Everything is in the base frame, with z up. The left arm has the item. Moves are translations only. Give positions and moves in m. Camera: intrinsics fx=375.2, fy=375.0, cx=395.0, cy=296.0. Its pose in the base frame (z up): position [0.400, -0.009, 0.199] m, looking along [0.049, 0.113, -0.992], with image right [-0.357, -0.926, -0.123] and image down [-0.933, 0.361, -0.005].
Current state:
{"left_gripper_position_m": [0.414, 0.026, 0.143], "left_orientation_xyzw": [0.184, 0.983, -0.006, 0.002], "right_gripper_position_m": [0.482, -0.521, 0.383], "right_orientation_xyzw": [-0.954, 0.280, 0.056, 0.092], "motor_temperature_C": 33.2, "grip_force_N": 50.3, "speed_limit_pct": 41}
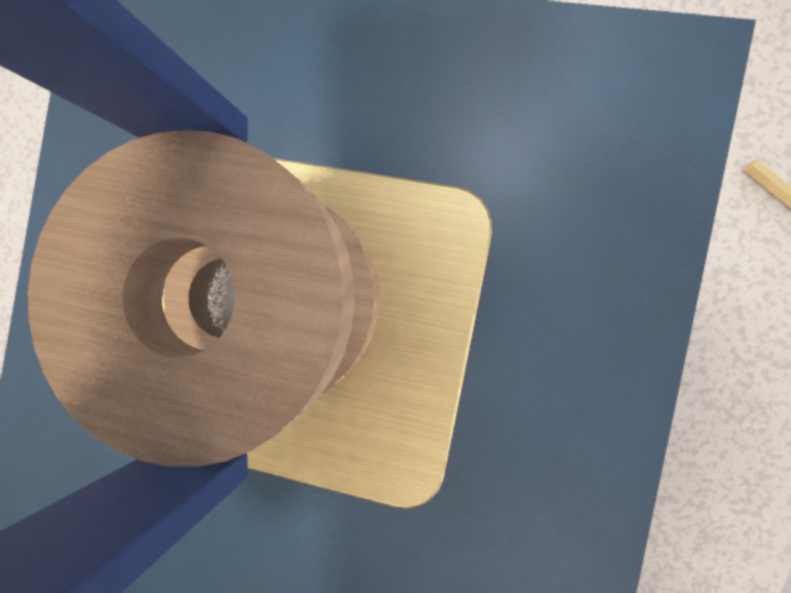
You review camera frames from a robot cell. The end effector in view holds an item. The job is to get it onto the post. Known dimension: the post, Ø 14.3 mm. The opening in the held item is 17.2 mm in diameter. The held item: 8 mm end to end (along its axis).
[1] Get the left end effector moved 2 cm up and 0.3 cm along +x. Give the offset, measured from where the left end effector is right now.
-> [0.003, 0.000, 0.020]

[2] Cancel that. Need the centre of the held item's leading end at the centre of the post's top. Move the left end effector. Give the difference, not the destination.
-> [0.000, 0.001, -0.005]
